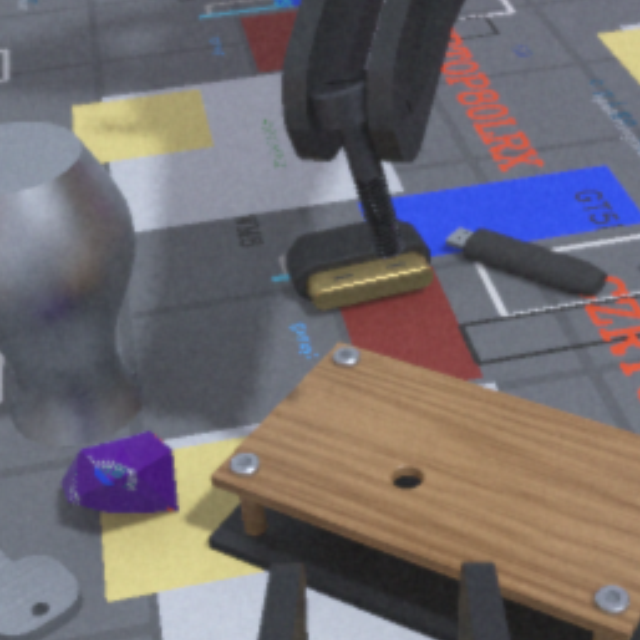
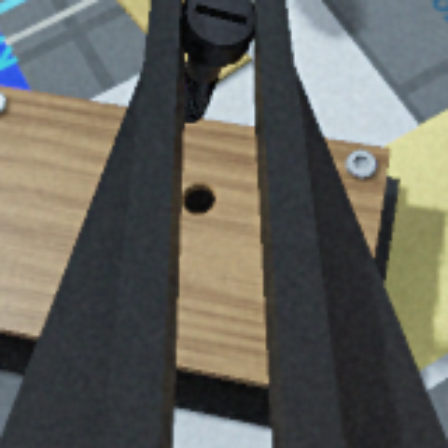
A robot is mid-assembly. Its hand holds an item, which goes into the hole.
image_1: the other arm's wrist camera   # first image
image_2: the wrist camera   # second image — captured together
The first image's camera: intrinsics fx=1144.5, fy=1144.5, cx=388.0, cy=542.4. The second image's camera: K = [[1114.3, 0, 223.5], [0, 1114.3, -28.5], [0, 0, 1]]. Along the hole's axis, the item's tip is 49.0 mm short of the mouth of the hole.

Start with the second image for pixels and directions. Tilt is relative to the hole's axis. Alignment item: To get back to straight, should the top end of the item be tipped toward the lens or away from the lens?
The top end should be tipped 7.2° away from the lens.

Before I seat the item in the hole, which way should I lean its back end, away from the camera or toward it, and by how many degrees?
Away from the camera, by 7.2 degrees.

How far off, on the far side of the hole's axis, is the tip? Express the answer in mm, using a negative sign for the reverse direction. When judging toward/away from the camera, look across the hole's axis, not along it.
-7.5

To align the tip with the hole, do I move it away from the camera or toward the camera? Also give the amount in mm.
7.5 mm away

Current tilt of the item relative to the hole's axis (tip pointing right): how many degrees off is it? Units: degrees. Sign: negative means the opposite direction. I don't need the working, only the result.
-13.7

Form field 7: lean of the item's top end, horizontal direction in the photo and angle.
Right, 13.7°
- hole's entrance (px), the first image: (407, 476)
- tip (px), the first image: (390, 252)
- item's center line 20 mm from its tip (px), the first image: (360, 147)
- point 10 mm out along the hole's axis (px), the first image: (405, 440)
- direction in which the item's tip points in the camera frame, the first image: [0.27, 0.76, 0.59]
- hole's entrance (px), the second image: (198, 198)
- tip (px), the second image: (189, 108)
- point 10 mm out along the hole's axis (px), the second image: (193, 176)
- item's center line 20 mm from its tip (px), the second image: (208, 51)
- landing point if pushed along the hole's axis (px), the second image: (215, 228)
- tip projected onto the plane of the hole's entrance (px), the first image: (400, 452)
